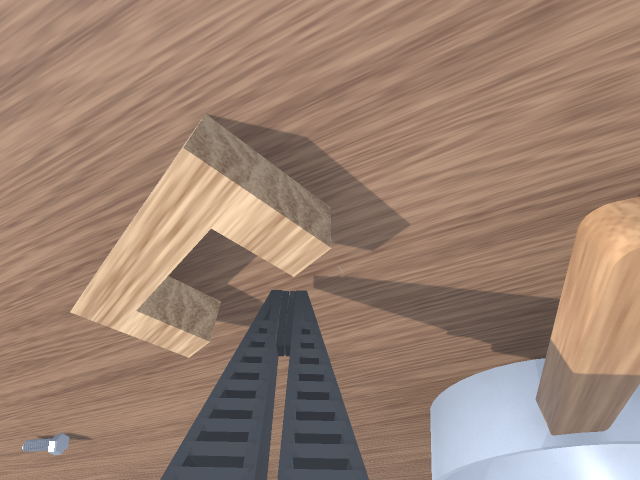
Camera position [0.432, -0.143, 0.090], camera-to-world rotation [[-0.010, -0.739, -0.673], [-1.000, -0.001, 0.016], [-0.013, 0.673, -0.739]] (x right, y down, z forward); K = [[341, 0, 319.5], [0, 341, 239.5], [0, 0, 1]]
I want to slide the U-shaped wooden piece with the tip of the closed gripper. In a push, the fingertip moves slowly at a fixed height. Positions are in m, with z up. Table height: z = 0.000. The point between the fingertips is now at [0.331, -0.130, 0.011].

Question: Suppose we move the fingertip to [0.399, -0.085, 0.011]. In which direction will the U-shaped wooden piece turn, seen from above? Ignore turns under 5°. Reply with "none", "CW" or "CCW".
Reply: CCW

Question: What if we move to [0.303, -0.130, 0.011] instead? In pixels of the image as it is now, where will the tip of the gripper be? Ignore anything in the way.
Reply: [294, 338]

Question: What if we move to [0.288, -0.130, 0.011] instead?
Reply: [296, 356]

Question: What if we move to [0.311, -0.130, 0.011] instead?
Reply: [292, 327]

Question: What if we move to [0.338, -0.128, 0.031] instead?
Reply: [278, 335]

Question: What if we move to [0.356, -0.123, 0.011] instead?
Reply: [263, 249]
